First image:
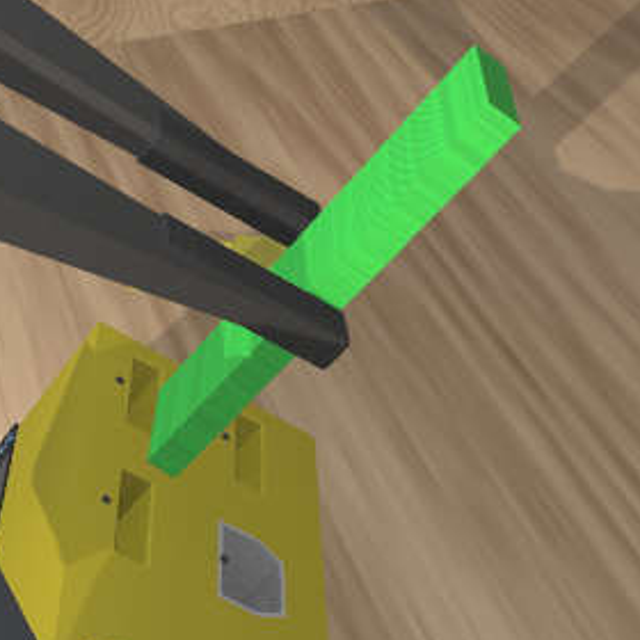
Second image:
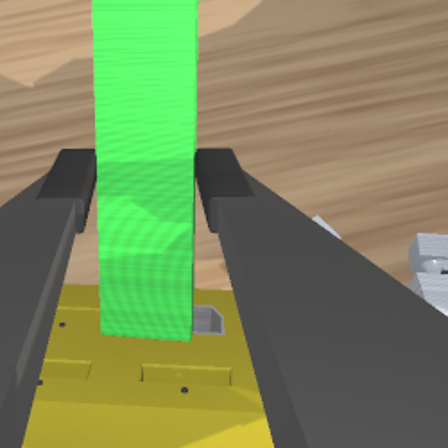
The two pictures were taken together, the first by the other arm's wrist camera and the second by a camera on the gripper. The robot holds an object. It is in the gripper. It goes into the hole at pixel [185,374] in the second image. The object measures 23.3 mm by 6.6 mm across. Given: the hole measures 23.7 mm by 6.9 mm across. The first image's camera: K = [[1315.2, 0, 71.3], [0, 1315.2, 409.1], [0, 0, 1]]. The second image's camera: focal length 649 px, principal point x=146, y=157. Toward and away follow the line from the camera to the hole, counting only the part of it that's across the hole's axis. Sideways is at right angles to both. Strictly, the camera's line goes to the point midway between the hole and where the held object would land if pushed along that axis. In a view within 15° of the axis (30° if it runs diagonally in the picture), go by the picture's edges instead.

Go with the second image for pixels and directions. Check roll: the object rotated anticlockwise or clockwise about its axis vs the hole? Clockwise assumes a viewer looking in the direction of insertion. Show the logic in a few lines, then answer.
Across its leading end, its midline runs from x=103, y=328 to x=192, y=335
Matched to the hole, that would run from x=103, y=330 to x=192, y=334
So it's rolled about 4° clockwise
So: clockwise

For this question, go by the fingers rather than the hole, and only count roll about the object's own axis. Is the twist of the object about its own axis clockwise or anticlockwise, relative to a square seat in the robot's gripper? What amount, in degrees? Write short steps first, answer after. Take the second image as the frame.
Across its leading end, its midline runs from x=103, y=328 to x=192, y=335
Square in the fingers, that would run from x=102, y=332 to x=192, y=331
So it's rolled about 9° clockwise
So: clockwise, 9°

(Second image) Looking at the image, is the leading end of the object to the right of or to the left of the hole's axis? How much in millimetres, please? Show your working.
Leading end at x=147, y=332, hole at x=185, y=374
Gap along the axis ≈ 14.0 mm
Pushed straight in, it lands at x=147, y=378
Its miss has a component of 37.7 px to the left
Scale that way ≈ 3.74 px/mm
Offset = 37.7 / 3.74 = 10.1 mm
So: left, 10.1 mm

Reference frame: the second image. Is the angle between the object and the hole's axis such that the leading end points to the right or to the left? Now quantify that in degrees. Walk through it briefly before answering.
Leading end at x=147, y=332
50 mm back along its center line: x=146, y=145
If it were straight, that would be at x=145, y=147
The difference has a component of 0.4 px to the right
At about 4.19 px/mm, that's 0.4 / 4.19 = 0.1 mm
Its back end leans asin(0.1 / 50) = 0° that way
So: 0°

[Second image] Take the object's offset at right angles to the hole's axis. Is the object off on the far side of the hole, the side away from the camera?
No

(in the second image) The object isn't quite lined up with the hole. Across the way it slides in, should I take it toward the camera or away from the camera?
away

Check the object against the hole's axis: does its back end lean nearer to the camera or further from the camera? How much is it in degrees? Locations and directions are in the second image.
further, 2°

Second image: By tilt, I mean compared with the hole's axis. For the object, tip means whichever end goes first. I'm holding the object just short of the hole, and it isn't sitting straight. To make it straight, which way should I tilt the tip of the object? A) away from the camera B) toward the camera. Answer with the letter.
A

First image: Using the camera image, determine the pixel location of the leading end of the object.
x=166, y=433

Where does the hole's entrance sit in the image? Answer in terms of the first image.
x=135, y=514

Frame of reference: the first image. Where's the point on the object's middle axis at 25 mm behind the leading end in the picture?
x=243, y=351

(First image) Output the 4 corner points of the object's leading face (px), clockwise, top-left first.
x=158, y=390, x=184, y=406, x=174, y=479, x=146, y=461

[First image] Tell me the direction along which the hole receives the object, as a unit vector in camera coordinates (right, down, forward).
[-0.50, 0.64, 0.58]

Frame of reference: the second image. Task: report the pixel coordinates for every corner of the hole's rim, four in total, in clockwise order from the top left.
x=143, y=364, x=229, y=368, x=230, y=385, x=140, y=380

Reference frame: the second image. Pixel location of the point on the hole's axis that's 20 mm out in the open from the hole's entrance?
x=186, y=308

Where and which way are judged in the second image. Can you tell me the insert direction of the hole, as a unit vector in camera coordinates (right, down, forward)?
[0.01, 0.95, 0.30]

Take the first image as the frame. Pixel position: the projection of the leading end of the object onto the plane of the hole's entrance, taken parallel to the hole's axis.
x=128, y=476

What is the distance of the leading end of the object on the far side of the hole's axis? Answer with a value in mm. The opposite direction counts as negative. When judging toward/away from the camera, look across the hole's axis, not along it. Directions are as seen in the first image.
8.2
